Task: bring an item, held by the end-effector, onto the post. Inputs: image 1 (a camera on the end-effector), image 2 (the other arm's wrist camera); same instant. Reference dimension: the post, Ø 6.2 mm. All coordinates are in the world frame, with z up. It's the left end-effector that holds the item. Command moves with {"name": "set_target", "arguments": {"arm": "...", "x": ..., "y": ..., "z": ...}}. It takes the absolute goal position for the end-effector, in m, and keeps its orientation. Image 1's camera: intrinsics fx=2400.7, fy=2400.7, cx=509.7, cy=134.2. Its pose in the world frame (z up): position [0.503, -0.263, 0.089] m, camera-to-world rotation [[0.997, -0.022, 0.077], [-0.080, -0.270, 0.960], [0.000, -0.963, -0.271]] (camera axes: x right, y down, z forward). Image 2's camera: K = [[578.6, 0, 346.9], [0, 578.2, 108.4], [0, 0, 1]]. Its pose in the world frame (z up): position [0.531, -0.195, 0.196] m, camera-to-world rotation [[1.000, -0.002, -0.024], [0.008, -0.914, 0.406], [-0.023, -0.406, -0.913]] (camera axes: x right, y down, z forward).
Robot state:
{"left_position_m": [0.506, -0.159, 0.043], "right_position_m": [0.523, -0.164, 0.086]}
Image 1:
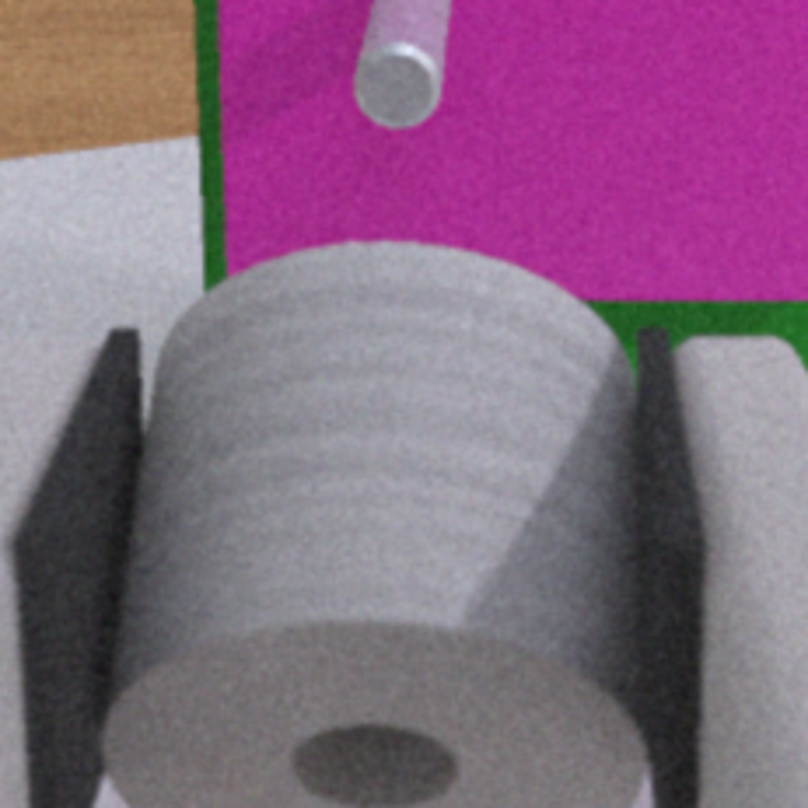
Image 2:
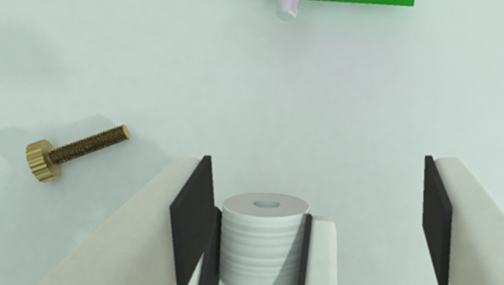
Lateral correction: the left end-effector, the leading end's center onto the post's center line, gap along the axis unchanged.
{"name": "set_target", "arguments": {"arm": "left", "x": 0.503, "y": -0.159, "z": 0.043}}

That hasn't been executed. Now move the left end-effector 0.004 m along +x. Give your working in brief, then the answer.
Now at [0.506, -0.159, 0.043]
Move by [0.004, 0.000, 0.000]
x: 0.506 + 0.004 = 0.510
y: -0.159 + 0.000 = -0.159
z: 0.043 + 0.000 = 0.043
Answer: {"name": "set_target", "arguments": {"arm": "left", "x": 0.510, "y": -0.159, "z": 0.043}}
